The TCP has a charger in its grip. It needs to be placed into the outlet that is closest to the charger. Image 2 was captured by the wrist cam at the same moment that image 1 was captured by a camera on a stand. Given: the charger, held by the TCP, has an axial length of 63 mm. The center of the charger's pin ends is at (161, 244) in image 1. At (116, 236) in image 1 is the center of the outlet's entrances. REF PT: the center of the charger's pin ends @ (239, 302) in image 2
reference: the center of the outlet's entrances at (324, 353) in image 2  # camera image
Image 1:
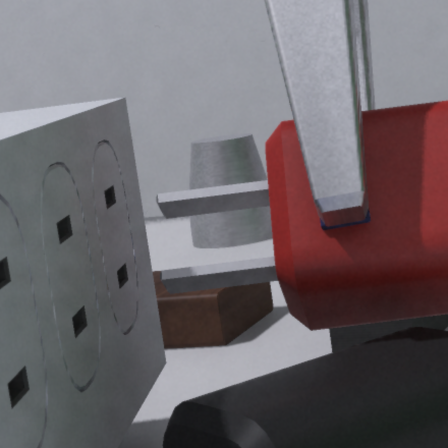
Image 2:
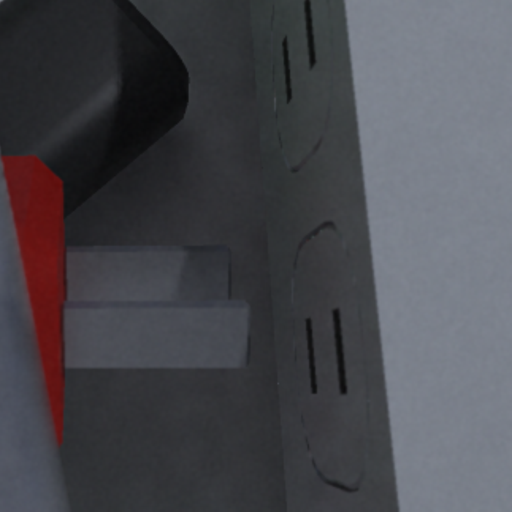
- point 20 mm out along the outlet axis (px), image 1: (242, 220)
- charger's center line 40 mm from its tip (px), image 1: (419, 212)
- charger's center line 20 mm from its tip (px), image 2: (43, 303)
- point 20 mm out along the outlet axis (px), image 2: (121, 353)
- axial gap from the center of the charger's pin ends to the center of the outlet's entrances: 7.8 mm
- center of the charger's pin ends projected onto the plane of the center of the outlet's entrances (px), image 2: (317, 302)
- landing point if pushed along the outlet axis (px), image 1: (111, 250)
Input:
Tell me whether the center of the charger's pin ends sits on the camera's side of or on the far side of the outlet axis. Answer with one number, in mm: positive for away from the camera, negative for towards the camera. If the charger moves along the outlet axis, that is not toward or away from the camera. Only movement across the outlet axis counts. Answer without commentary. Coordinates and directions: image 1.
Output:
-4.8
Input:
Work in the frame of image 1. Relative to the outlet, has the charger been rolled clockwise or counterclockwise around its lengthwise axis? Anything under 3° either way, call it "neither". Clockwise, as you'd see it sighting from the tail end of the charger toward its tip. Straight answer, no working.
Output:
clockwise
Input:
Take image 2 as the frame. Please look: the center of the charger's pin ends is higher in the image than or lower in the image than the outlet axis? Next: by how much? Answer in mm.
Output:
higher, 5.0 mm
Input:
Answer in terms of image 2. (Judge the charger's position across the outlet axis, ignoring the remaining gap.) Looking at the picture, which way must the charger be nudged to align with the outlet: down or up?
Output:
Down
